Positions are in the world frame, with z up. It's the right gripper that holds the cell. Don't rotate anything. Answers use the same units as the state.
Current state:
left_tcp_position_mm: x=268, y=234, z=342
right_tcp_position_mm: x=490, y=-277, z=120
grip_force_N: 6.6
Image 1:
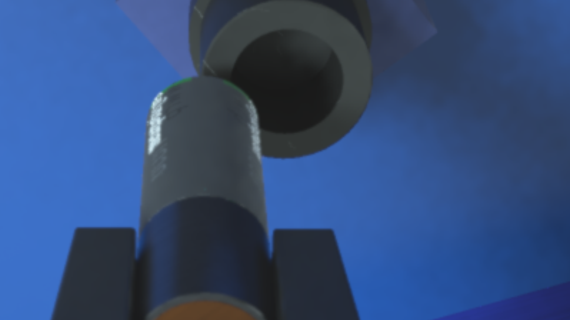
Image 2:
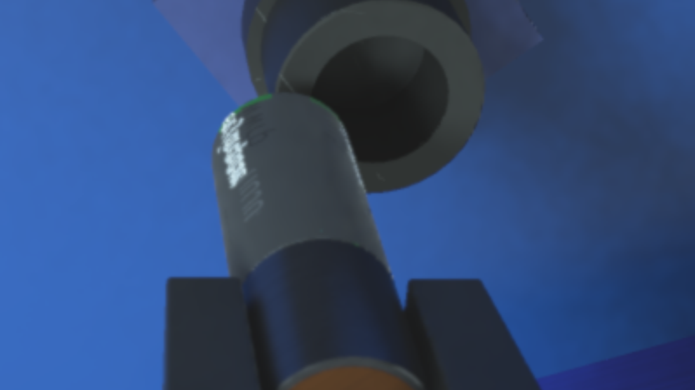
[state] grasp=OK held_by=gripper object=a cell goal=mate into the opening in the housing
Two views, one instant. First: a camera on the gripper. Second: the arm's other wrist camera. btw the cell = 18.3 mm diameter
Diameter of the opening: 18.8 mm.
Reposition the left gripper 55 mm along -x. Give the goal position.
x=213, y=234, z=342
